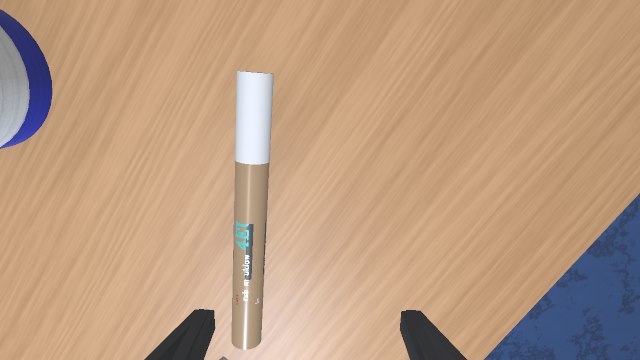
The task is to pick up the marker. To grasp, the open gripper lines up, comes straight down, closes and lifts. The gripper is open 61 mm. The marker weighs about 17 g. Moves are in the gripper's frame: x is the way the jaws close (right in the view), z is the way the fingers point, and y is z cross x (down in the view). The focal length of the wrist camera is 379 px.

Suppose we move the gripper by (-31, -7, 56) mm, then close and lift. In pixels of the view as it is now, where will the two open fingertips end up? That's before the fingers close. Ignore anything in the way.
(175, 229) and (307, 230)

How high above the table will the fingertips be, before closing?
20 mm

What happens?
The fingers miss it, and close on air.
